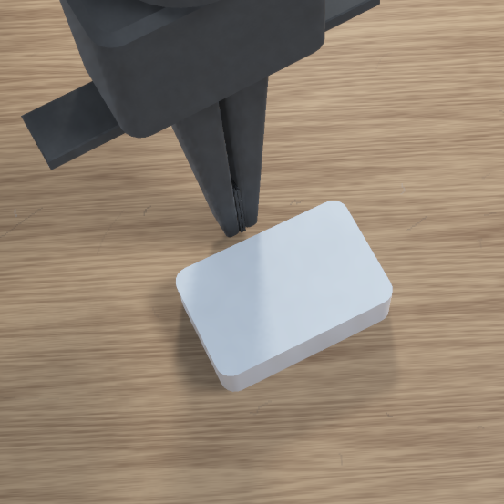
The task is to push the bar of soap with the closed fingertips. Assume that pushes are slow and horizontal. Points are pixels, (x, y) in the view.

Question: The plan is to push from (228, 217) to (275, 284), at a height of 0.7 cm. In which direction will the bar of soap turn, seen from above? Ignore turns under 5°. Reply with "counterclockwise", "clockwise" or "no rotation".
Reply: no rotation
